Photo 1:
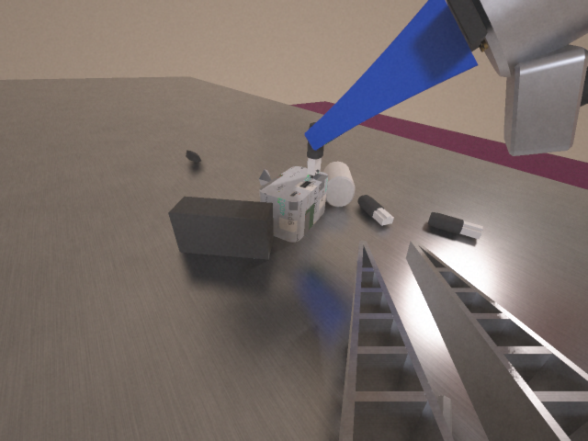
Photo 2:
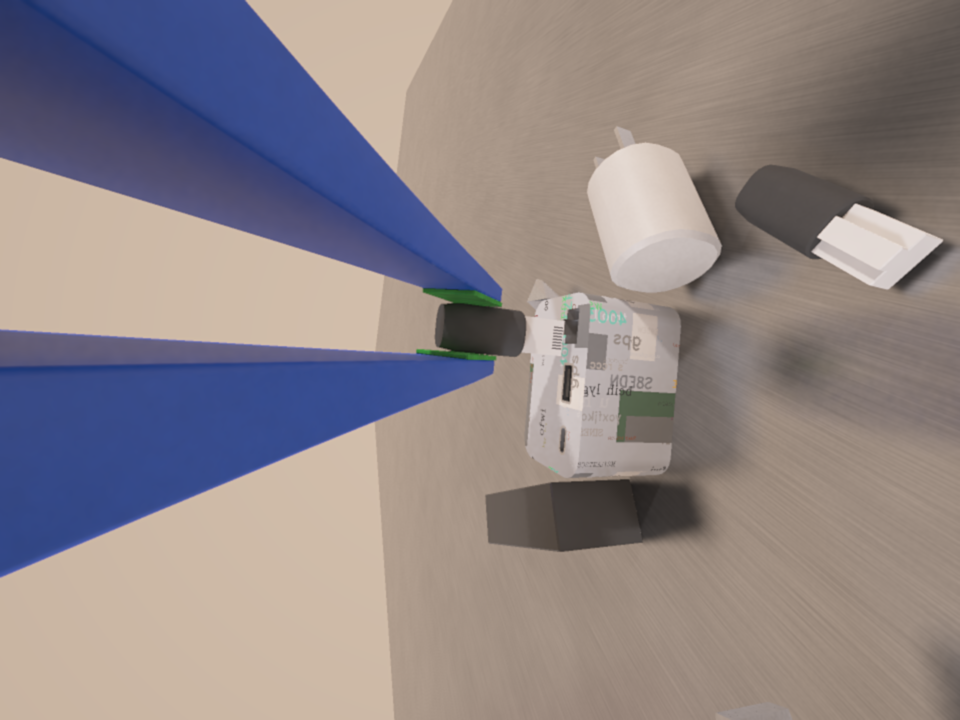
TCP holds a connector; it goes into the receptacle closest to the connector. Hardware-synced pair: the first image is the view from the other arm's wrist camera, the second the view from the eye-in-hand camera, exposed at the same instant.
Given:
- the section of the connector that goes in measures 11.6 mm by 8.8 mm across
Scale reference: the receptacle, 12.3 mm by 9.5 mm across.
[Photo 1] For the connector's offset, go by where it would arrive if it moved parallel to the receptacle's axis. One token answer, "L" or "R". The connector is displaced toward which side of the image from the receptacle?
L
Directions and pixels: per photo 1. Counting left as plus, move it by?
-2.1 mm
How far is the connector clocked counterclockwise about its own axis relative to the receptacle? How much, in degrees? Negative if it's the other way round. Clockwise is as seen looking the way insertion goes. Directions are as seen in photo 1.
-2
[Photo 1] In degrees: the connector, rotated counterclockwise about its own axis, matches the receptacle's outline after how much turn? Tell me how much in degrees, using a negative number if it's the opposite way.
2
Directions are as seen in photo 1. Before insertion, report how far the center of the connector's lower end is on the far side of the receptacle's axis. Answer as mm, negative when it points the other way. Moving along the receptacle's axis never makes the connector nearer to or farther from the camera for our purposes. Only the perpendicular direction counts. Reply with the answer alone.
-4.2
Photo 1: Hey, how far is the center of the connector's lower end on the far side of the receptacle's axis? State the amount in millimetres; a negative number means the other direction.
-4.2
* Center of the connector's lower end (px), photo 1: (313, 172)
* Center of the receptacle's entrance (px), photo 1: (315, 176)
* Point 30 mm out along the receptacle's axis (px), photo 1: (318, 143)
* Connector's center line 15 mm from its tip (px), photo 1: (315, 156)
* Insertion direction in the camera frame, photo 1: [-0.05, 0.84, 0.54]
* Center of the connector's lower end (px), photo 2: (557, 338)
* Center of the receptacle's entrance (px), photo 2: (572, 326)
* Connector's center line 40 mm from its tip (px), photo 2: (443, 325)
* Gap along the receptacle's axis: 5.0 mm
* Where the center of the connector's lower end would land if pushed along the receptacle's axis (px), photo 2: (570, 339)
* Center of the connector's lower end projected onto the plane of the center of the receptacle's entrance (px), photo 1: (313, 177)
